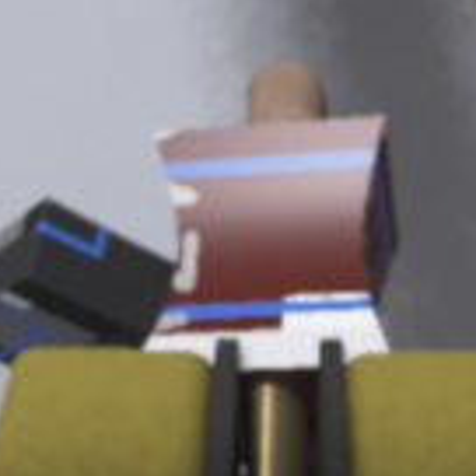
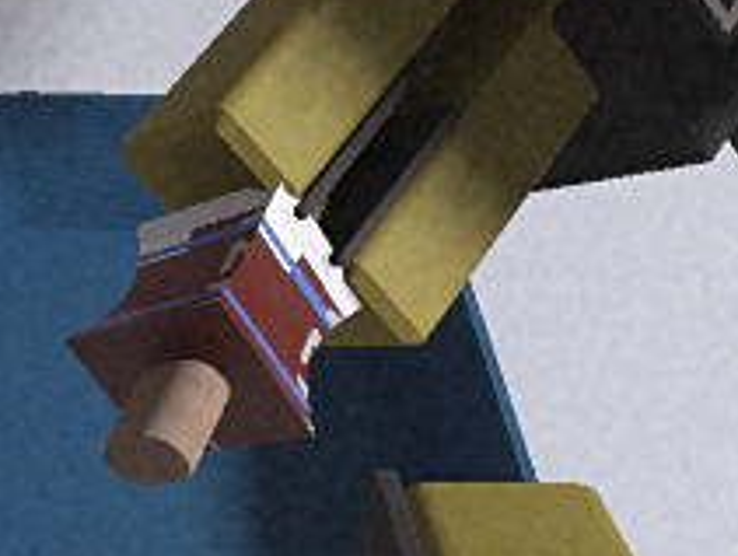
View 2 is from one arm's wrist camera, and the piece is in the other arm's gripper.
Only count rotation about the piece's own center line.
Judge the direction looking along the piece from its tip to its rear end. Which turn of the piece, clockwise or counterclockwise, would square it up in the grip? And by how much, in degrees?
Counterclockwise, 9°
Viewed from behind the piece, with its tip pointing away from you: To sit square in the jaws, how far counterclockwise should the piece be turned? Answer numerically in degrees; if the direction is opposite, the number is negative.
-9
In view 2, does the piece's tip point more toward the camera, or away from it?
Toward
